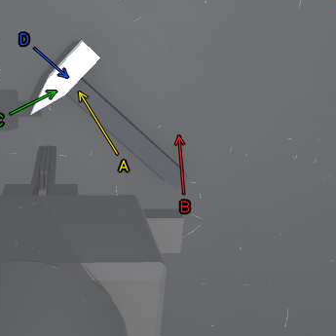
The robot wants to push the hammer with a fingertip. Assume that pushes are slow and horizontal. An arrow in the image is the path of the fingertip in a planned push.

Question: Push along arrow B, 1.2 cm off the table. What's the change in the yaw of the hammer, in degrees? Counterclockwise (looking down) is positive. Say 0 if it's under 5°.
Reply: 14
